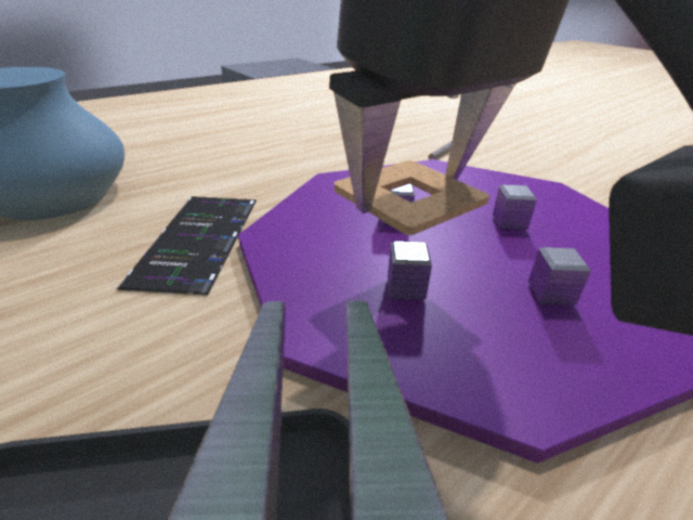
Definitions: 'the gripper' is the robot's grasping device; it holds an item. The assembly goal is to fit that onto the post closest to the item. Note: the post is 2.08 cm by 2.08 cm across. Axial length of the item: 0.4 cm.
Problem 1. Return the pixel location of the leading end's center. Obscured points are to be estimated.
[409, 196]
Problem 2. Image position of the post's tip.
[411, 250]
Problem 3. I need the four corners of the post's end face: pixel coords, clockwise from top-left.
[394, 242], [424, 243], [428, 259], [396, 258]
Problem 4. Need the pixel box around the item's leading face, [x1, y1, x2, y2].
[331, 167, 490, 237]
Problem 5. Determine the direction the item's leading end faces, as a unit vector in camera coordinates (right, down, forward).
[-0.03, 0.82, 0.57]
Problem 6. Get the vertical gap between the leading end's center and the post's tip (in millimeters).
33.2 mm
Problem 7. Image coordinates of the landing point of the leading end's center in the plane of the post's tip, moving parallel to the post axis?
[403, 253]
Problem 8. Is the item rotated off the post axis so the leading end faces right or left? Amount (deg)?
0°
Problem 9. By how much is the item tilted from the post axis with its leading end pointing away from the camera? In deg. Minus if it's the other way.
0
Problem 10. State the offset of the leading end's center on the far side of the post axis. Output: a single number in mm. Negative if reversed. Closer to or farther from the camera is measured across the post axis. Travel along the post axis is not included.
-3.3
